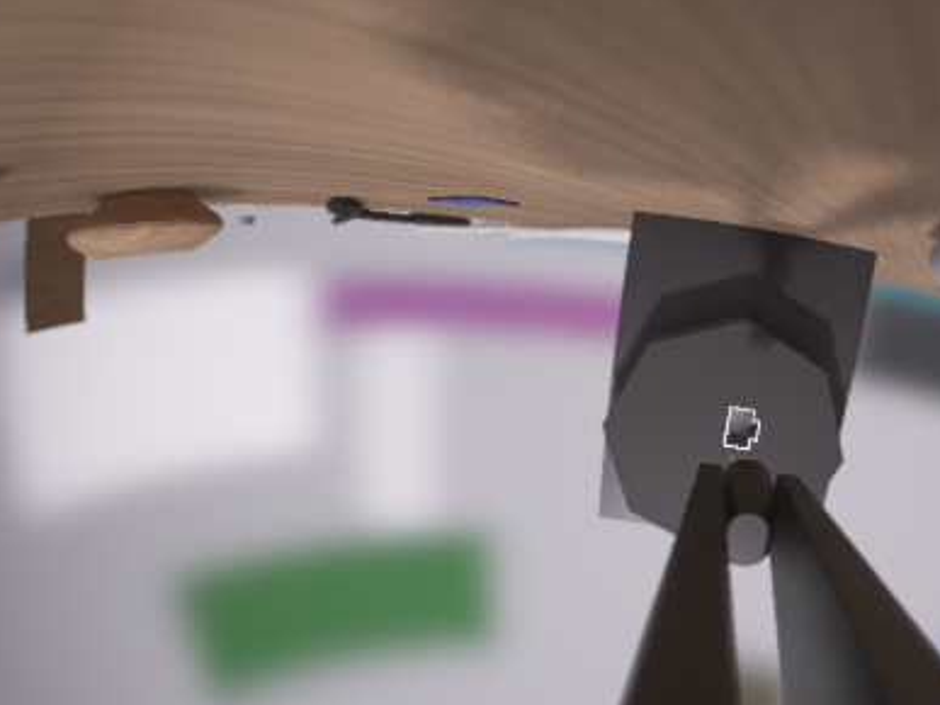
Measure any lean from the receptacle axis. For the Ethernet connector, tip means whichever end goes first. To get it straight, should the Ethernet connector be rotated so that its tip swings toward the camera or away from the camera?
Toward the camera
